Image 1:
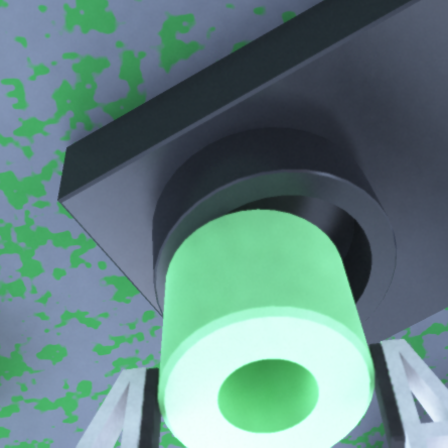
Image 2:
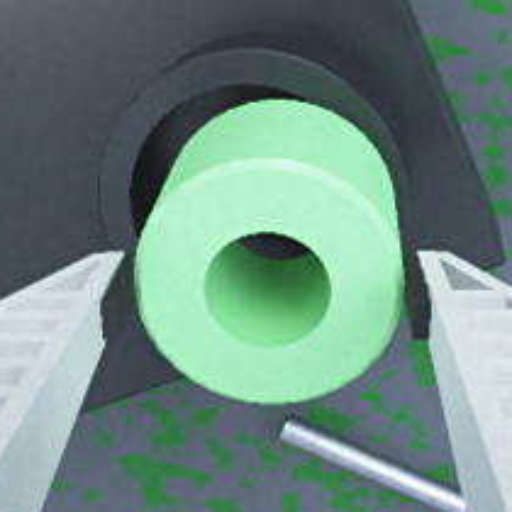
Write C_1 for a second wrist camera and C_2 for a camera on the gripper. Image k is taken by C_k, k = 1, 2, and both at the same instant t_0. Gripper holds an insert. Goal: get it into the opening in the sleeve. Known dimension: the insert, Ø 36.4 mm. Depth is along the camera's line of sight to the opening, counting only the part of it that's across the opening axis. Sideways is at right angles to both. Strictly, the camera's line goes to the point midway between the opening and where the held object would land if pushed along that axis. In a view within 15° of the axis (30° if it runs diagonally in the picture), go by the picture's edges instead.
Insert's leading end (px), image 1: (255,285)
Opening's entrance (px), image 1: (279,276)
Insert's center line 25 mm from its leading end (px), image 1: (266,377)
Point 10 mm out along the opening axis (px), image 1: (288,309)
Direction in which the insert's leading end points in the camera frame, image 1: [-0.10, -0.45, 0.89]
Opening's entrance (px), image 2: (249,206)
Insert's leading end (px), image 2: (279,211)
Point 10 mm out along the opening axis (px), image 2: (239,226)
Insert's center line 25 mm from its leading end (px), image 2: (269,277)
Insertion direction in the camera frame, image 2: [0.11, -0.38, 0.92]
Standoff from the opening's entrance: 2 mm
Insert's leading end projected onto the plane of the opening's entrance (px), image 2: (281,207)
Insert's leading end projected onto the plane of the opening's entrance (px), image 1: (254,280)
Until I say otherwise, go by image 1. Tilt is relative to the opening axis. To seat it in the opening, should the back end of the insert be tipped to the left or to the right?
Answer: right
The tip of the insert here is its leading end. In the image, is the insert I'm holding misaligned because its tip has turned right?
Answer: Yes
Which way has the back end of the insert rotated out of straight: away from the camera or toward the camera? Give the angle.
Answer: Toward the camera, 3°
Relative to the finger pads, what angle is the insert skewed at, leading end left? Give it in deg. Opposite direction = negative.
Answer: 2
